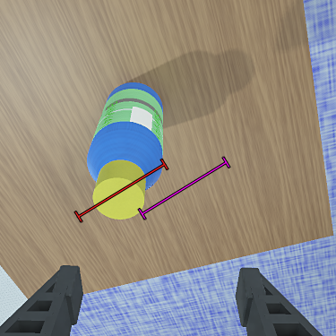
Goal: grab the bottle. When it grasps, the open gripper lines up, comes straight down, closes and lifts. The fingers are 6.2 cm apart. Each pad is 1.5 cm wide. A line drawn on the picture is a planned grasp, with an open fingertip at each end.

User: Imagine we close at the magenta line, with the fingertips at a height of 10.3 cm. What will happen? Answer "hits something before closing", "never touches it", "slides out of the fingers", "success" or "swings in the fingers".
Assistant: never touches it
